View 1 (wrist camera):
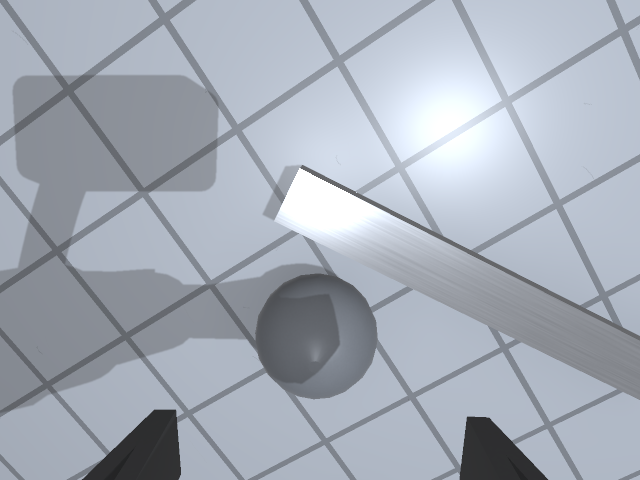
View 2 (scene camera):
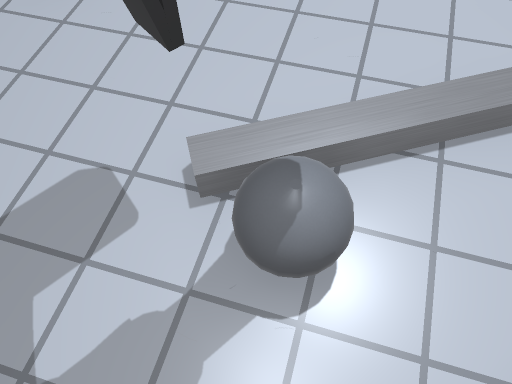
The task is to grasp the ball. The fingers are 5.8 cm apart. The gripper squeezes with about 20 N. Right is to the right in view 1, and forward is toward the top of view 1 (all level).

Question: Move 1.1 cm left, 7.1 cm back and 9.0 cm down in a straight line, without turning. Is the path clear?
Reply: Yes
